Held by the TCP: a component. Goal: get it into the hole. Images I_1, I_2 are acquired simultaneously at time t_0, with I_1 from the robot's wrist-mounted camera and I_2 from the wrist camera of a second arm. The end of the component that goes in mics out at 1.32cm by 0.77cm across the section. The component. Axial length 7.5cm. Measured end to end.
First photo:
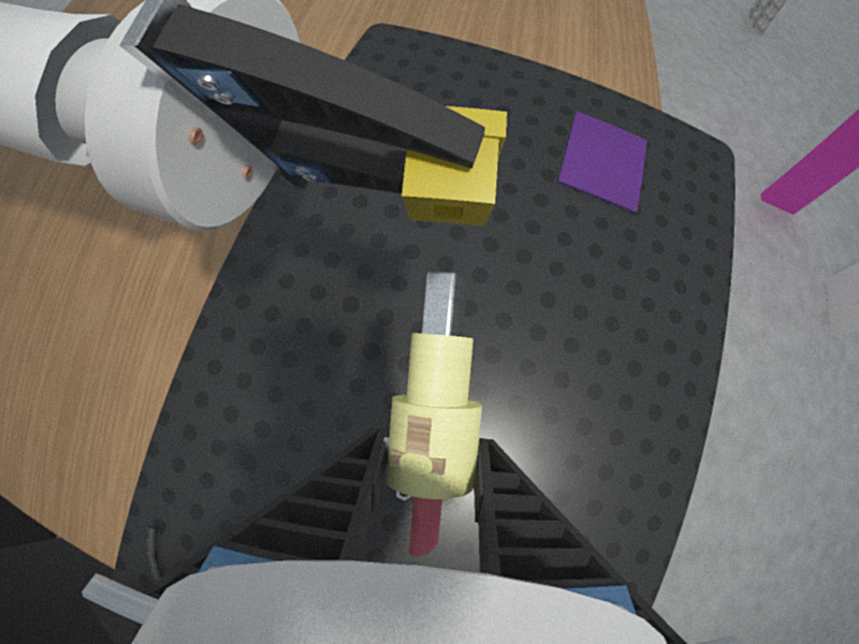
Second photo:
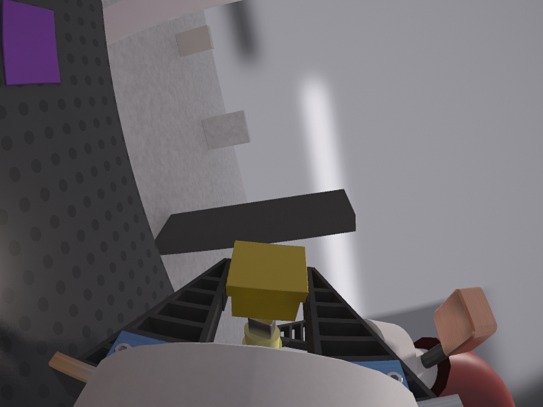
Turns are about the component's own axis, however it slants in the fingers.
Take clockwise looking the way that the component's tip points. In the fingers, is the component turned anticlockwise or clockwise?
anticlockwise
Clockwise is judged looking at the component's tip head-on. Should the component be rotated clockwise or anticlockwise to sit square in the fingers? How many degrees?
anticlockwise, 18°
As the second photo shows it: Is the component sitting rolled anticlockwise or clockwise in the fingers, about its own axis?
clockwise
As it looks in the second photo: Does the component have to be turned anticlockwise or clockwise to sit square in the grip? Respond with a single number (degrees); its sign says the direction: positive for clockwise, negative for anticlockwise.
-18
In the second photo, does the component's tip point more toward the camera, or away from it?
toward
